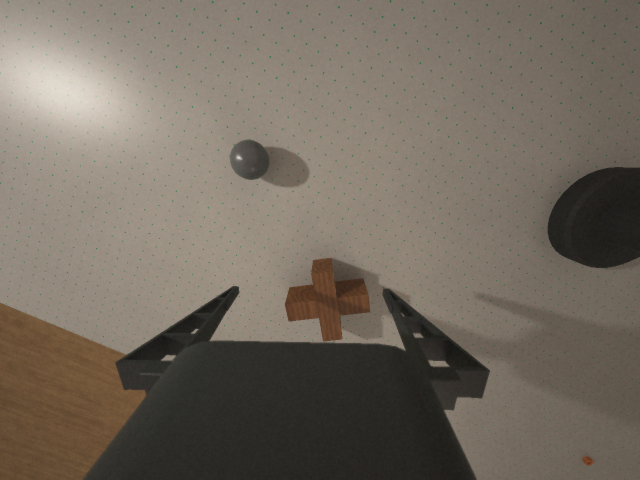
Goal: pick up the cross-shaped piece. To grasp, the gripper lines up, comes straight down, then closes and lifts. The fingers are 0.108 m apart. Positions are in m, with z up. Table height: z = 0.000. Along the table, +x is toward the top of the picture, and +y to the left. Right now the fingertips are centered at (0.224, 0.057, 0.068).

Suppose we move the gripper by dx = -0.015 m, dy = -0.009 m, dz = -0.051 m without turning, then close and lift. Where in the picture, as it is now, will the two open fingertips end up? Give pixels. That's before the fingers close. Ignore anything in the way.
(267, 276) and (379, 277)

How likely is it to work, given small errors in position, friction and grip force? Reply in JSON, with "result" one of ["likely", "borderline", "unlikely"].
{"result": "likely"}
